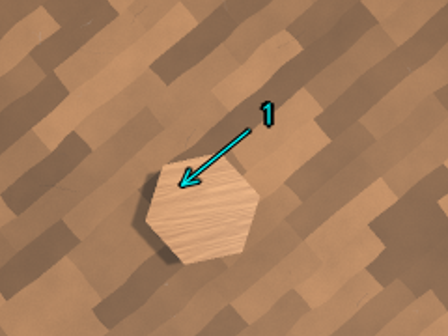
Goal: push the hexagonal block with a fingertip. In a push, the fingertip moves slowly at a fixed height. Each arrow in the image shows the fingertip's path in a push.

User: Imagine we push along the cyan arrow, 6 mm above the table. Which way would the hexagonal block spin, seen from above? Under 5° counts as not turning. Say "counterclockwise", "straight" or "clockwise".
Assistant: counterclockwise
